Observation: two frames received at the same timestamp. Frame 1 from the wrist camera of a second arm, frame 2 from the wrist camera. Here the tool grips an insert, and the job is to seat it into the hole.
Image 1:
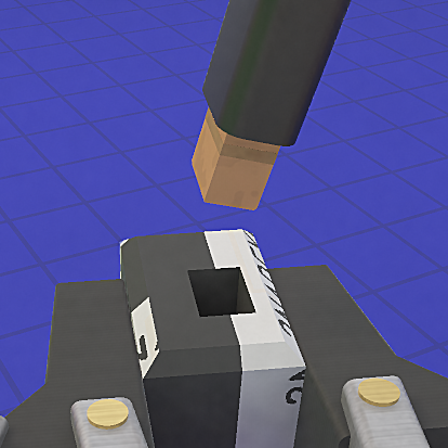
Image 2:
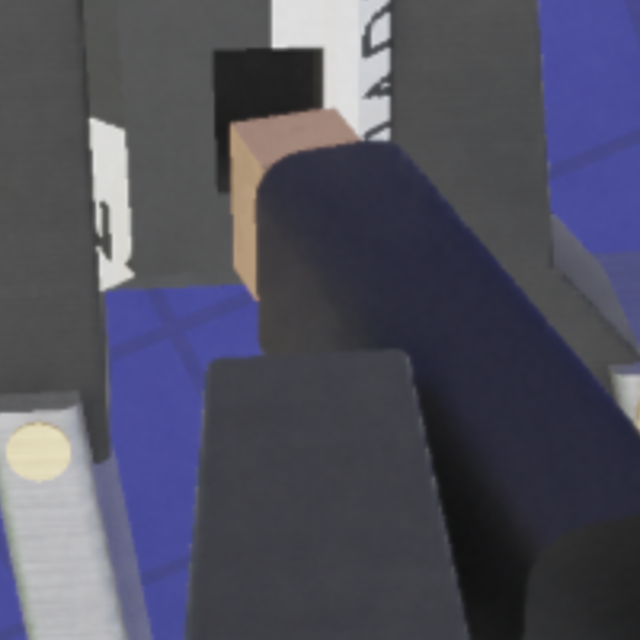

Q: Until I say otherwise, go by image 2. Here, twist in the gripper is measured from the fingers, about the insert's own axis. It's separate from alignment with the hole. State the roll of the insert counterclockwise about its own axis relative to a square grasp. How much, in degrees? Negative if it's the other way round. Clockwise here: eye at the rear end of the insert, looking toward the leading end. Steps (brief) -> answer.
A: Across its leading end, its midline runs from x=232, y=192 to x=330, y=176
Square in the fingers, that would run from x=232, y=192 to x=330, y=176
So it's rolled about 0°
Answer: 0
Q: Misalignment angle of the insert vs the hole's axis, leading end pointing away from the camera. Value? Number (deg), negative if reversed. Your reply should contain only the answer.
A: -2
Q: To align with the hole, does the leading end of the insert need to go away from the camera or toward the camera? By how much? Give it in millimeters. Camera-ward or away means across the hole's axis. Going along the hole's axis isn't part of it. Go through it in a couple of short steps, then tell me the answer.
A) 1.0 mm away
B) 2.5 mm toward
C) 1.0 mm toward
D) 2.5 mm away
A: Image 2: leading end at x=281, y=184, hole at x=269, y=121
Image 1: leading end at x=222, y=187, hole at x=220, y=290
Let g be the gap along the axis, d the offset away from image 2's camera, and s the offset to the right in image 2
s ≈ 0.1 mm
In image 2 it looks 3.9 mm out along the axis: 0.43 g + 0.9 d = 3.9
In image 1 it looks 12.9 mm out along the axis: 0.81 g - 0.55 d + 0.2 s = 12.9
Solving: g = 14.2 mm, d = -2.5 mm
Answer: D
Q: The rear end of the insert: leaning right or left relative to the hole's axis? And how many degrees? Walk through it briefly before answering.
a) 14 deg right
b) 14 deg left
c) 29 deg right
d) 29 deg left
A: Leading end at x=281, y=184
30 mm back along its center line: x=463, y=432
If it were straight, that would be at x=321, y=445
The difference has a component of 143.0 px right
At about 19.27 px/mm, that's 143.0 / 19.27 = 7.4 mm
Its rear end leans asin(7.4 / 30) = 14° that way, so its leading end points left
Answer: a
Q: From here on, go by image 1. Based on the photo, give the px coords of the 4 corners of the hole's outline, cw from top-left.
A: x=187, y=270, x=239, y=266, x=256, y=312, x=199, y=317
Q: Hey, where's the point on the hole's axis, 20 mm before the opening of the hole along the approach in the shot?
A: x=229, y=154
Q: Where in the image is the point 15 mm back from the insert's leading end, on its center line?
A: x=261, y=73
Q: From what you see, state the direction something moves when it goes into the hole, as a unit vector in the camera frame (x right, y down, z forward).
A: [0.01, 0.78, 0.62]
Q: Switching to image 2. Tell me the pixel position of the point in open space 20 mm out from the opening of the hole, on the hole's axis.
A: x=291, y=263
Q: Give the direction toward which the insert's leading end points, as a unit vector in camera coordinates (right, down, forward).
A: [-0.33, -0.52, 0.79]
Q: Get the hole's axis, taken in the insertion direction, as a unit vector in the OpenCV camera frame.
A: [-0.08, -0.55, 0.83]
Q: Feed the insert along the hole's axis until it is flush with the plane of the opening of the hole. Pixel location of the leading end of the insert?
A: x=267, y=87
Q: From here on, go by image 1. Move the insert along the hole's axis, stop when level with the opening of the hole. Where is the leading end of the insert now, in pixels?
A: x=216, y=280
